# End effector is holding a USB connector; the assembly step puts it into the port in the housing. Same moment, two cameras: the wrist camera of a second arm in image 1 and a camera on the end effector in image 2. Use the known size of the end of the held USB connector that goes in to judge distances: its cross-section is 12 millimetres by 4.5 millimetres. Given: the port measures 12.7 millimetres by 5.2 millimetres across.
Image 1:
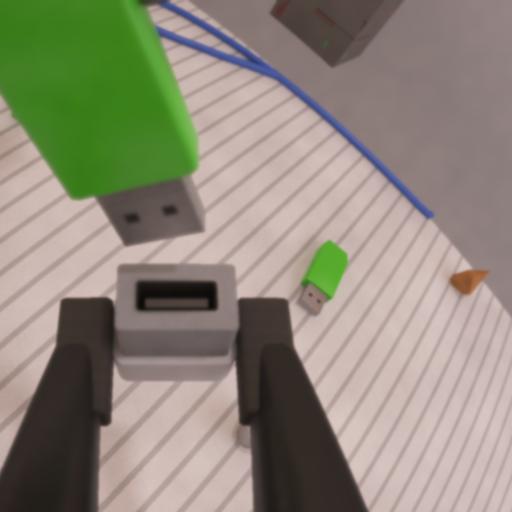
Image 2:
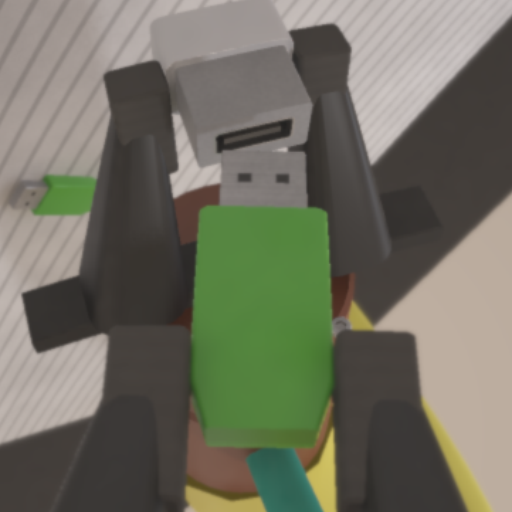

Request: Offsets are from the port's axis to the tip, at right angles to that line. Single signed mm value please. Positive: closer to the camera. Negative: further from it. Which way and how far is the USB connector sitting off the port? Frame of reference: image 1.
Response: -6.3

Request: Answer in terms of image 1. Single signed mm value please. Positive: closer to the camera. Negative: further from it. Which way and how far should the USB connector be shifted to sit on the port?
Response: 6.3

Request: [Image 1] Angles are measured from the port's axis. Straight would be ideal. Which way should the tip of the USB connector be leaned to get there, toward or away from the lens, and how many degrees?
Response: Away from the lens, 9.4°

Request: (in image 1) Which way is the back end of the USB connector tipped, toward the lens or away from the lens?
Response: Away from the lens

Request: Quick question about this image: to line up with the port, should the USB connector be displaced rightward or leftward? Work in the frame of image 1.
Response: It should be displaced rightward.

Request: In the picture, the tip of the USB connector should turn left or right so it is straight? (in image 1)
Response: left
